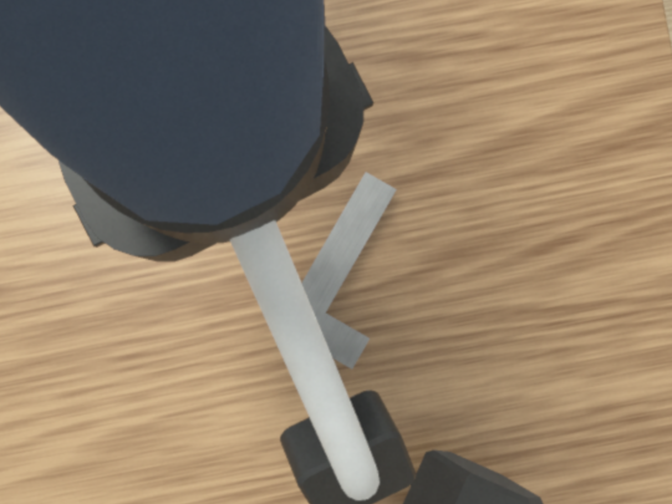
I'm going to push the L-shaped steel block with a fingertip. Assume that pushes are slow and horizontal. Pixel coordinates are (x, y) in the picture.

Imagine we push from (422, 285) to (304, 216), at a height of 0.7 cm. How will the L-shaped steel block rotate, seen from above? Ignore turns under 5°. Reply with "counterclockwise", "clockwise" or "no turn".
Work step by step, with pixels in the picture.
In the picture, it goes mostly left.
The center of mass is at (336, 276).
The push's line passes above the center of mass.
Pushing left, above the center of mass, turns it counterclockwise.
Answer: counterclockwise
